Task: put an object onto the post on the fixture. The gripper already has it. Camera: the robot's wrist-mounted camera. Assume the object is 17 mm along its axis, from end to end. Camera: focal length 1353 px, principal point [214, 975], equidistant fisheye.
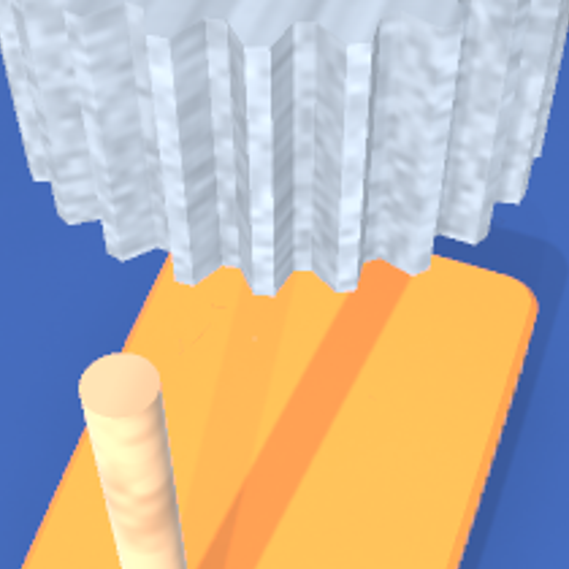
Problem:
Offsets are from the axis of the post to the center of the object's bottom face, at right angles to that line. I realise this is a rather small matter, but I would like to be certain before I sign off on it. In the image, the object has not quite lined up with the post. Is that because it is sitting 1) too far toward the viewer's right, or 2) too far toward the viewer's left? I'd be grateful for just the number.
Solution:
1

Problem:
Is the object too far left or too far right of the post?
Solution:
right

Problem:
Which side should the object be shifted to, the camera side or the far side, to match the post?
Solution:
The camera side, 3.4 mm.
